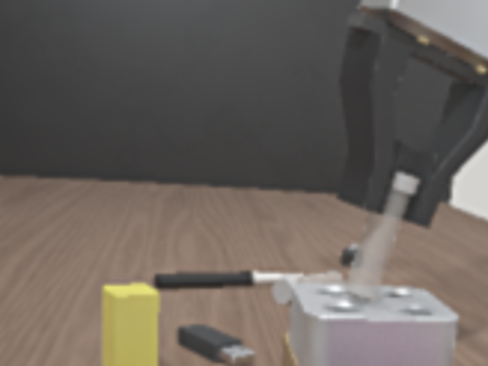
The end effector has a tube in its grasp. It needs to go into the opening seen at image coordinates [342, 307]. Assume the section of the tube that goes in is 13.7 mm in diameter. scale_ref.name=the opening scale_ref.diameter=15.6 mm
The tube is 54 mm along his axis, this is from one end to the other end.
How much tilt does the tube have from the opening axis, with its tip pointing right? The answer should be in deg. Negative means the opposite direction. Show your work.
Tip at (359, 296)
50 mm back along its center line: (397, 182)
If it were straight, that would be at (370, 176)
The difference has a component of 27.3 px right
At about 2.44 px/mm, that's 27.3 / 2.44 = 11.2 mm
Its rear end leans asin(11.2 / 50) = 13° that way, so its tip points left
So: -13
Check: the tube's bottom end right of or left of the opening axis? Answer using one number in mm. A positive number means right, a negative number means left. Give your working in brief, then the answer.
Tip at (359, 296), opening at (342, 307)
Gap along the axis ≈ 2.5 mm
Pushed straight in, it lands at (358, 302)
Its miss has a component of 15.8 px right
Scale that way ≈ 2.44 px/mm
Offset = 15.8 / 2.44 = 6.5 mm
So: 6.5
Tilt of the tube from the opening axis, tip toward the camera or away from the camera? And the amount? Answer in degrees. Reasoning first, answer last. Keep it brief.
If it were straight, the tube would be seen about 78° from end-on
It's seen about 82° from end-on
Its rear end leans 82 - 78 = 4° away from the camera, so its tip points toward the camera
So: 4° toward
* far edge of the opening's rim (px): (343, 303)
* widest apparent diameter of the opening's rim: 38 px
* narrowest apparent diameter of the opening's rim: 9 px
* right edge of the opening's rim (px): (361, 309)
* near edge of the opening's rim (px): (342, 311)
